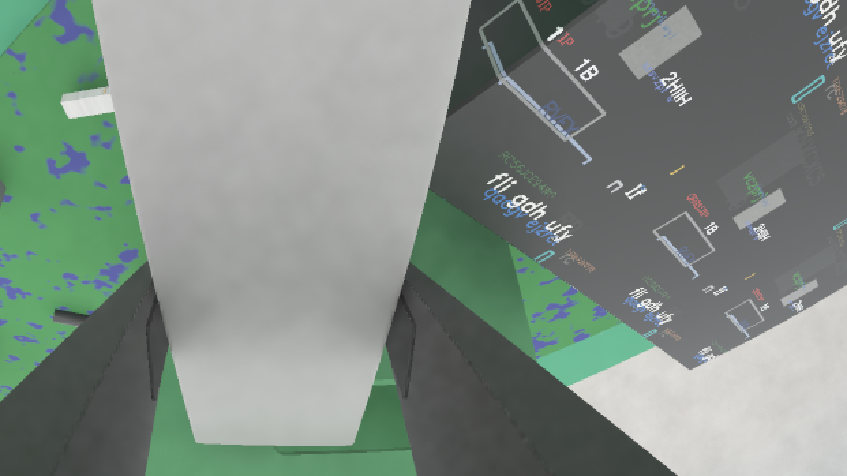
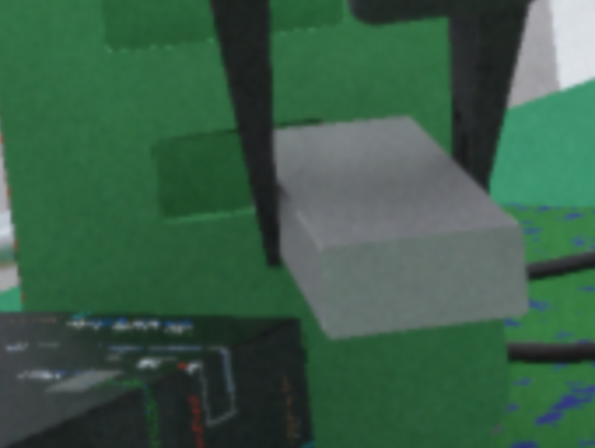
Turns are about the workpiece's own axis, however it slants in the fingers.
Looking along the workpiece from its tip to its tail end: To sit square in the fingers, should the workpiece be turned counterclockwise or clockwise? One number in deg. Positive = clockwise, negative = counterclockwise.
2
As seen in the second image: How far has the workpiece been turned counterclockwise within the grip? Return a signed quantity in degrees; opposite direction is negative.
-2
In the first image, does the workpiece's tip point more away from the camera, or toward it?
away
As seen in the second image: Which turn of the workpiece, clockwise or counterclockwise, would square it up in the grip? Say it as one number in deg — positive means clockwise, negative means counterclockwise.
-2
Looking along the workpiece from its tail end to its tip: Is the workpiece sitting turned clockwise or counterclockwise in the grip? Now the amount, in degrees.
clockwise, 2°
